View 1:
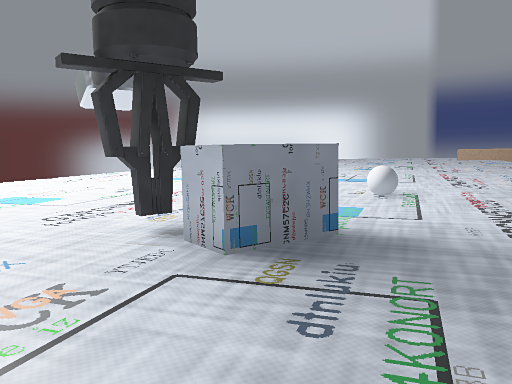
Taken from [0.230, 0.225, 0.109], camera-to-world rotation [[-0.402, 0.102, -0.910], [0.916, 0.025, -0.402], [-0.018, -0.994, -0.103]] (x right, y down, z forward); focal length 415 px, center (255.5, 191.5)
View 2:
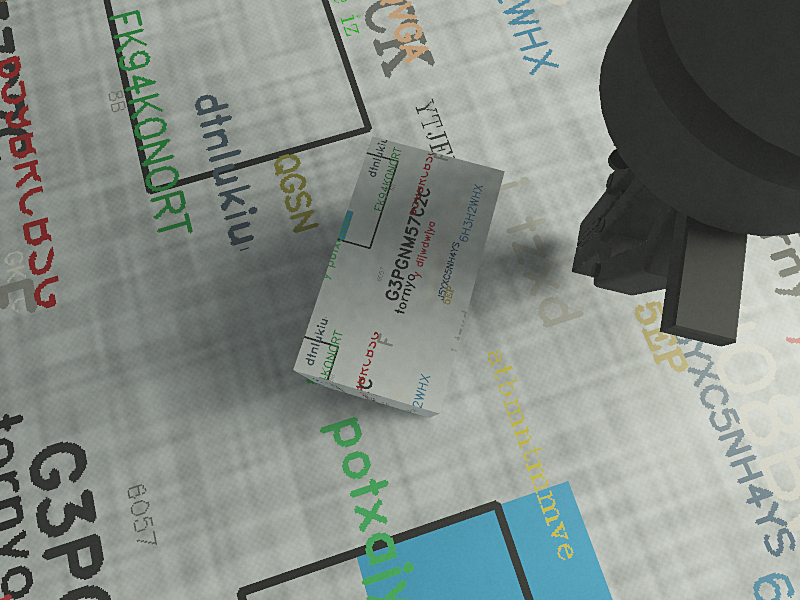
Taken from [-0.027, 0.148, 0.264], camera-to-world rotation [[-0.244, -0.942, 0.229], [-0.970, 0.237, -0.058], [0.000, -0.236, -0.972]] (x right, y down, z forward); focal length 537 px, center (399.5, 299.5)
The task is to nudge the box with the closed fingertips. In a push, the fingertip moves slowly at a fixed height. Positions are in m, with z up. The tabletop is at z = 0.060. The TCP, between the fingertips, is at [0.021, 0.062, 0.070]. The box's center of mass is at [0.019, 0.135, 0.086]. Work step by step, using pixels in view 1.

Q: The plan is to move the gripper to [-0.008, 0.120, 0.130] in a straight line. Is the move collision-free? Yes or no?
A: Path of the gripper's tip: [154, 213] to [254, 114]
Height above the table: 0.010 m to 0.070 m
Nothing is in the way.
Answer: Yes
